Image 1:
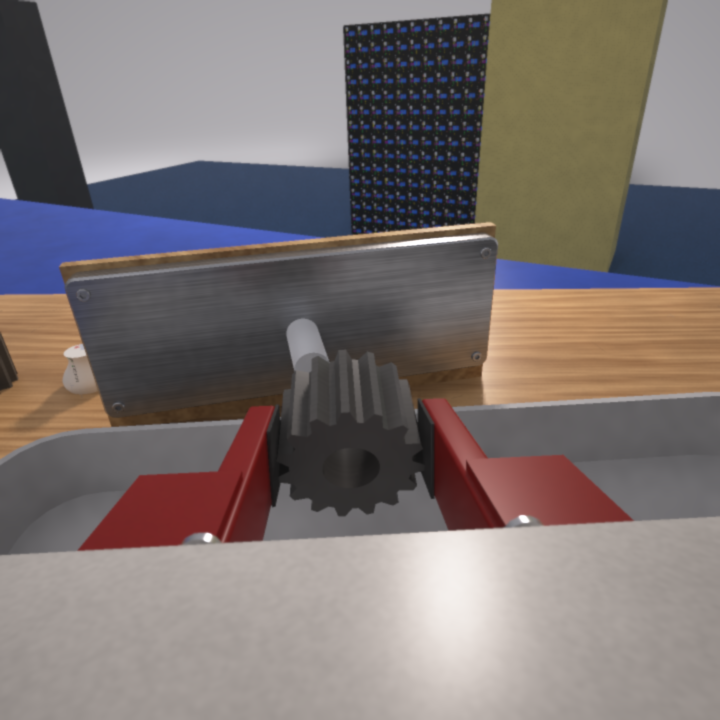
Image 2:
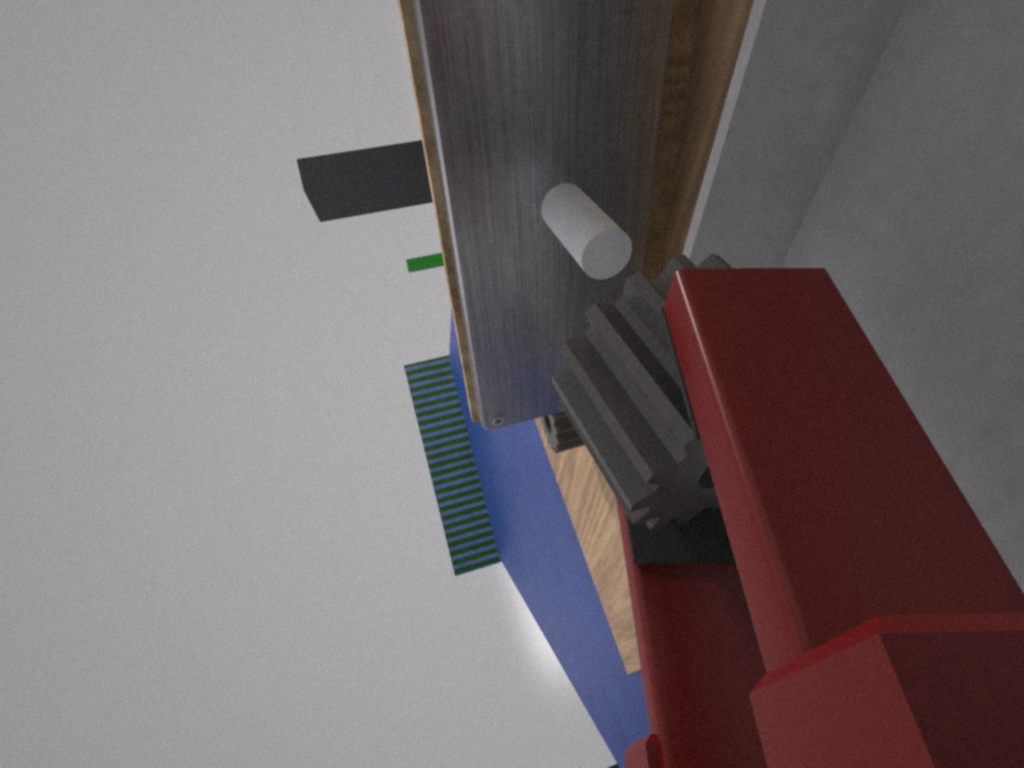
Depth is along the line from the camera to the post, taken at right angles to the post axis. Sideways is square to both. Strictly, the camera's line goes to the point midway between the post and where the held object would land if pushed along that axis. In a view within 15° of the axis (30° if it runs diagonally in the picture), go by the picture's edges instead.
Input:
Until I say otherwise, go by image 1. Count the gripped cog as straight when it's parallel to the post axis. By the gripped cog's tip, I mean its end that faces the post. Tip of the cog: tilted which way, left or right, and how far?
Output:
10° to the right
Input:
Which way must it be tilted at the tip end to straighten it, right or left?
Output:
left
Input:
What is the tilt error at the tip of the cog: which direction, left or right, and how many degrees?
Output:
Right, 10°
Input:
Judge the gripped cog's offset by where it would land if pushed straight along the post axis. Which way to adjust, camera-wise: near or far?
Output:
Far.
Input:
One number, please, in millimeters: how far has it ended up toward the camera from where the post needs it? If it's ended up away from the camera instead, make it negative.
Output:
+8.3 mm
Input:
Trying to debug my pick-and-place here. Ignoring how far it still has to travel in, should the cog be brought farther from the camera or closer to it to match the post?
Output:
Farther
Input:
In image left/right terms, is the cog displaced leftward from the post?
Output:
No
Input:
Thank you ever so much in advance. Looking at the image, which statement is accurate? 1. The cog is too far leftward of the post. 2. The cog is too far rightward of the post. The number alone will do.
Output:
2
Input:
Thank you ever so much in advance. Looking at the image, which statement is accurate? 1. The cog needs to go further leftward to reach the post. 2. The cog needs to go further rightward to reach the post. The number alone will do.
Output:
1
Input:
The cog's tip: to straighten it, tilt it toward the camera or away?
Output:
Away, by 4°.
